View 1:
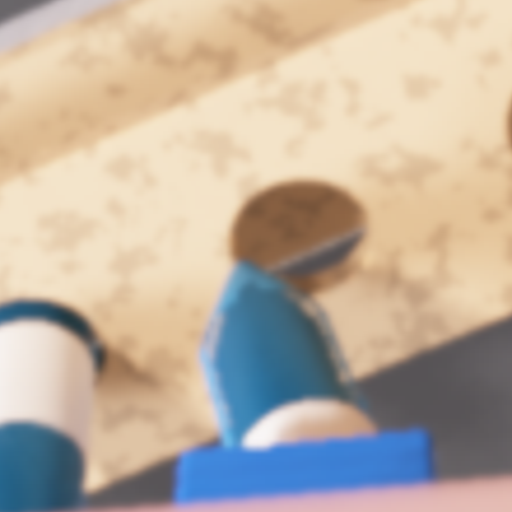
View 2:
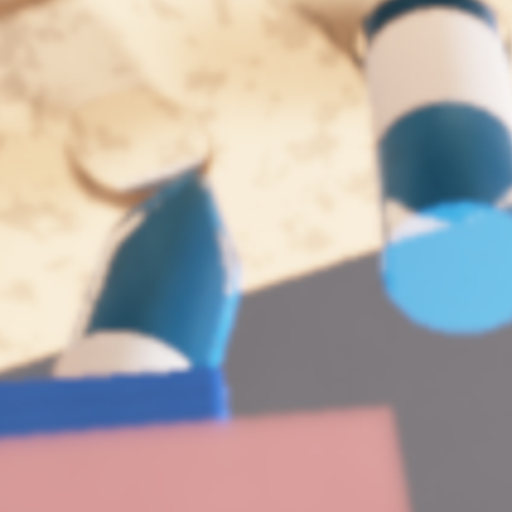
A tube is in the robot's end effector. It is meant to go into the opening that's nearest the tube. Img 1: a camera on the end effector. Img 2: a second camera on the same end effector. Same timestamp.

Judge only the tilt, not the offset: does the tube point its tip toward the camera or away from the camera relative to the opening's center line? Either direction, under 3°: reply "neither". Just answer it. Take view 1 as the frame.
neither

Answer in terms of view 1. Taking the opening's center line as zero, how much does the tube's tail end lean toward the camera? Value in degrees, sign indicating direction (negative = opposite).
1

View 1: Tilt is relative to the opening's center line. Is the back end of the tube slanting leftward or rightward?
It slants rightward.

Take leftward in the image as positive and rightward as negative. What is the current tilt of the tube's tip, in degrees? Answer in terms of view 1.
10°

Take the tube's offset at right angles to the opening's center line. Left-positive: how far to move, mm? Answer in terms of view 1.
-4 mm

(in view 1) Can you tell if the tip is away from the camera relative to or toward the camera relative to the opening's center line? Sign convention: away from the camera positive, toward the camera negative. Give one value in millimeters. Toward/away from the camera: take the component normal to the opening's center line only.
0
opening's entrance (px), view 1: (301, 240)
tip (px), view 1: (242, 274)
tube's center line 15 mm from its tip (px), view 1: (289, 410)
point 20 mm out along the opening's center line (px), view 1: (319, 429)
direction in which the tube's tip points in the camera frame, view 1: [-0.24, -0.36, 0.90]
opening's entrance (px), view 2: (136, 154)
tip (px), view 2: (197, 184)
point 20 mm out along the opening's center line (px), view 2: (117, 353)
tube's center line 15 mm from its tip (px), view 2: (148, 335)
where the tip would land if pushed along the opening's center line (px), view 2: (199, 153)
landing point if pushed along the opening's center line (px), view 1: (241, 245)
